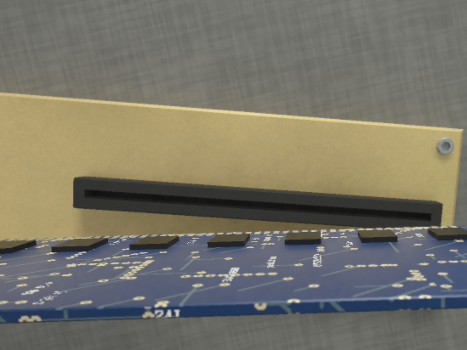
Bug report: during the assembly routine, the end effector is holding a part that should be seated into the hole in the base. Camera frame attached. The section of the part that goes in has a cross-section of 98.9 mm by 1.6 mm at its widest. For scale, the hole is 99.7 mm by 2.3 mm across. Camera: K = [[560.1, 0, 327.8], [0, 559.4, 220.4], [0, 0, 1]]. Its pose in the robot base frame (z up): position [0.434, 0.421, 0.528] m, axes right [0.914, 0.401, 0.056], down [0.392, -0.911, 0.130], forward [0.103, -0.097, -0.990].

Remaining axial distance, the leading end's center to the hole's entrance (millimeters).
Hard to tell from nearly end-on: about 34 to 51 mm. A side view would settle it.

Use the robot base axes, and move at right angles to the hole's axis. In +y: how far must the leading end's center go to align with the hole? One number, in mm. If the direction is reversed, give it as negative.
3.1

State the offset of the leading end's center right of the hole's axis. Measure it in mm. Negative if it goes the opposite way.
-2.5

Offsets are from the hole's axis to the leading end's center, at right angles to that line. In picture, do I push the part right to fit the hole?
Yes

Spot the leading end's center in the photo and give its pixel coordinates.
(237, 235)

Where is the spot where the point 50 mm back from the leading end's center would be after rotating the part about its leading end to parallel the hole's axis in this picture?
(197, 296)

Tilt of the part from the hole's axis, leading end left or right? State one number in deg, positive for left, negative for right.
-2

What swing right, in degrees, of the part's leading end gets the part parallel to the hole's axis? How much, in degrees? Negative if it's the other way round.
-2

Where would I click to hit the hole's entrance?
(261, 205)

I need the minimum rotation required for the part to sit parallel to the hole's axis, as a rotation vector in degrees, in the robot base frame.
[0, 2, 0]

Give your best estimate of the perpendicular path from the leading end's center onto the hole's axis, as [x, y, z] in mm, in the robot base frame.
[1.4, 3.1, 0.0]

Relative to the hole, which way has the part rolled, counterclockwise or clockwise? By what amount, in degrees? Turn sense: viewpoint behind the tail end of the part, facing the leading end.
counterclockwise, 6 deg

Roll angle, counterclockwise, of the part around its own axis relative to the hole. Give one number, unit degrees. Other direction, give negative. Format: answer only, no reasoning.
6

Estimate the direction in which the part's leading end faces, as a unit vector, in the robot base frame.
[0.03, 0.00, -1.00]

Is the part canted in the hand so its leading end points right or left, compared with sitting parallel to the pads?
right

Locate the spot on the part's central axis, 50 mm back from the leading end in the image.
(184, 292)

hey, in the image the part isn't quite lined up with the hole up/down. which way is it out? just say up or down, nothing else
down

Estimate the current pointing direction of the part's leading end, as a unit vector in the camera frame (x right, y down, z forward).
[-0.02, -0.12, 0.99]

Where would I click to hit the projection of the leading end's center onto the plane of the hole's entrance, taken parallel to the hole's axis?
(252, 213)
